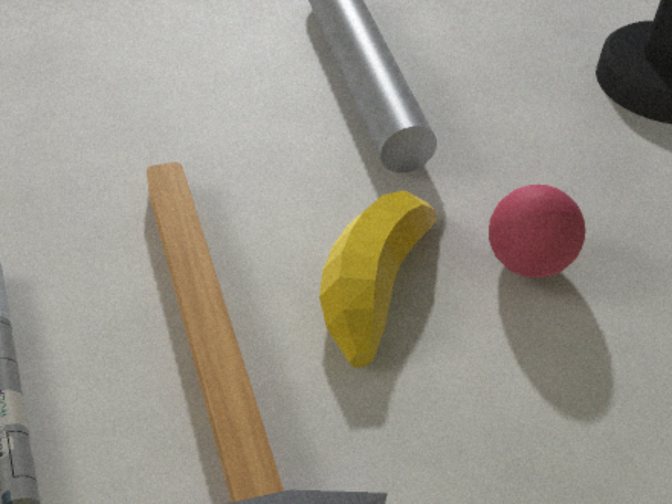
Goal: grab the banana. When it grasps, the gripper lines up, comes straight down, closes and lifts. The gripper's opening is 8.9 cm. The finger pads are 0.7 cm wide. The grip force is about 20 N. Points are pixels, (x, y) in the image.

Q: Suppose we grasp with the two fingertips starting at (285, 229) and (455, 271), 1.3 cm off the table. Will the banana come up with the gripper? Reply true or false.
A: true
